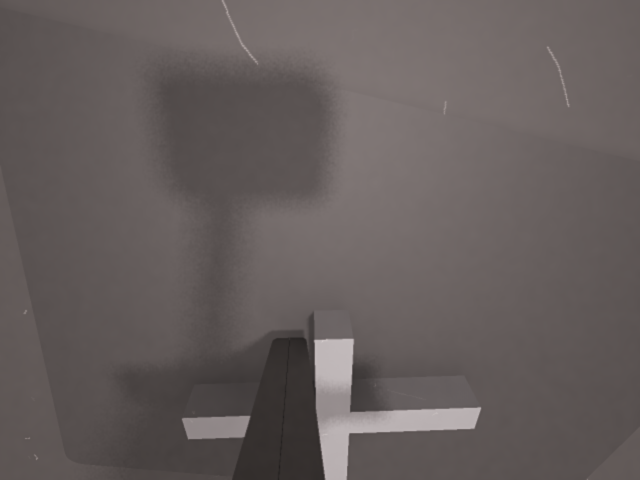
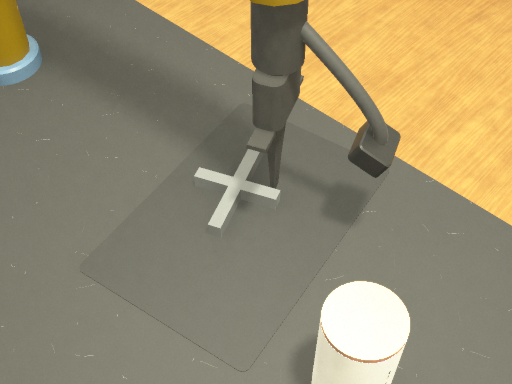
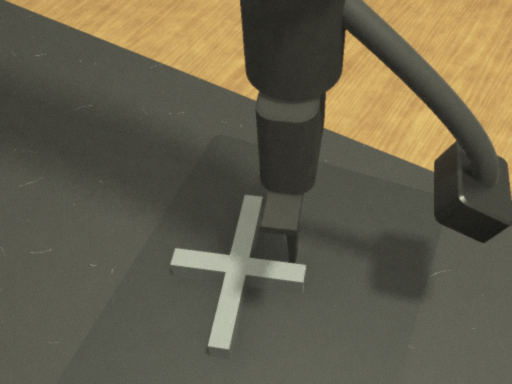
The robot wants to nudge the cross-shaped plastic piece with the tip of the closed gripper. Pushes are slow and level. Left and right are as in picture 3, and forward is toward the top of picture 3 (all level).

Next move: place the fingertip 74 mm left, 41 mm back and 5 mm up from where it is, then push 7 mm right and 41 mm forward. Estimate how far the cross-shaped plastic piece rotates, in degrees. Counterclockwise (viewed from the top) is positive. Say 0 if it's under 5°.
-18
